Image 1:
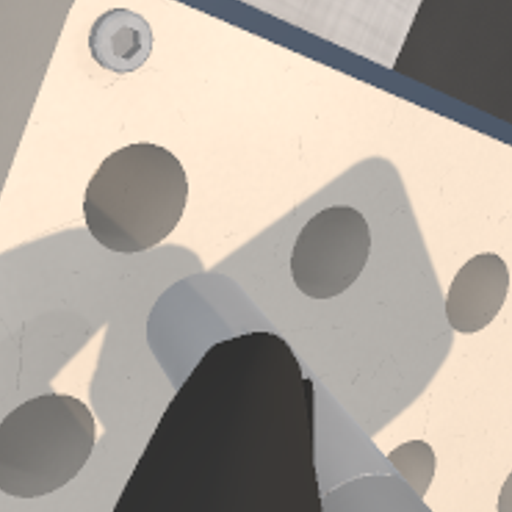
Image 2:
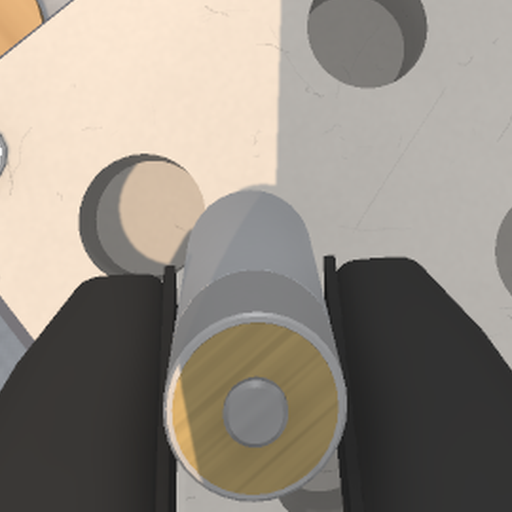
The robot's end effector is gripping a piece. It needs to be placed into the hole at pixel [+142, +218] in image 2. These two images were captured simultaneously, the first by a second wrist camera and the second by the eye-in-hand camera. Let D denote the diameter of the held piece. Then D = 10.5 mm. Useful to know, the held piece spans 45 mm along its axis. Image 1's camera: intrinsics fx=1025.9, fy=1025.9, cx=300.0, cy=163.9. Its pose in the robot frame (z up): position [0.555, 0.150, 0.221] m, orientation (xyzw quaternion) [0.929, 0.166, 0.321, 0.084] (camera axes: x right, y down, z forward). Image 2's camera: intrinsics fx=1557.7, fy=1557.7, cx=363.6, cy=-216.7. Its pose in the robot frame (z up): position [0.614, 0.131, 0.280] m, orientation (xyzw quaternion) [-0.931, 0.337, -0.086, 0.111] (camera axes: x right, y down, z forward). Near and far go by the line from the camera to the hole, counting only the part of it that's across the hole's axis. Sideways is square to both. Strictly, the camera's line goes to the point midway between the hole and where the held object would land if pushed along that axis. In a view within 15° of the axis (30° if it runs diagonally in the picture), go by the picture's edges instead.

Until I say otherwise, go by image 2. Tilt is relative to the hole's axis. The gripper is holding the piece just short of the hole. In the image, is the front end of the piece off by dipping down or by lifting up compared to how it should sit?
up
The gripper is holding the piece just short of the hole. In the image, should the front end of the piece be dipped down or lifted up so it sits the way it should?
down
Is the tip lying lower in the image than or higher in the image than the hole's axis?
Lower
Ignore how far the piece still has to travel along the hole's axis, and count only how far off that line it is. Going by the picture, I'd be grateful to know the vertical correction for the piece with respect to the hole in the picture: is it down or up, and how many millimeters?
Up, 2.7 mm
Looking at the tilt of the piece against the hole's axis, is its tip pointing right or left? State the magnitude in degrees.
0°
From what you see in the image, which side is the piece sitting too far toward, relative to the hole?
The right
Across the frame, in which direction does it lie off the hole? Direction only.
right
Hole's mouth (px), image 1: [137, 198]
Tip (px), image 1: [197, 319]
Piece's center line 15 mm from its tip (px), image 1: [258, 404]
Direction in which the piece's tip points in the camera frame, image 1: [-0.43, -0.35, 0.83]
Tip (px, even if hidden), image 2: [249, 252]
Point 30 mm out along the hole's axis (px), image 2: [121, 219]
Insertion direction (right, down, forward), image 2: [-0.09, 0.26, 0.96]
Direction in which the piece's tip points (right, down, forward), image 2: [-0.08, 0.10, 0.99]
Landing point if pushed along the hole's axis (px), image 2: [247, 249]
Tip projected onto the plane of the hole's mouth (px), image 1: [153, 285]
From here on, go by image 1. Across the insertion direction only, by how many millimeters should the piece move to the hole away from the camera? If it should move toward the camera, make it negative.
-7.8 mm
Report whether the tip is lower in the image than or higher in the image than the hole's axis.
Lower
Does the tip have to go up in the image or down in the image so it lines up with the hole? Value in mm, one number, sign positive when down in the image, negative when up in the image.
-6.1
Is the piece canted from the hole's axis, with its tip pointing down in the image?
No
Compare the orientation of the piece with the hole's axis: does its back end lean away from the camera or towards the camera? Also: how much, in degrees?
4° towards
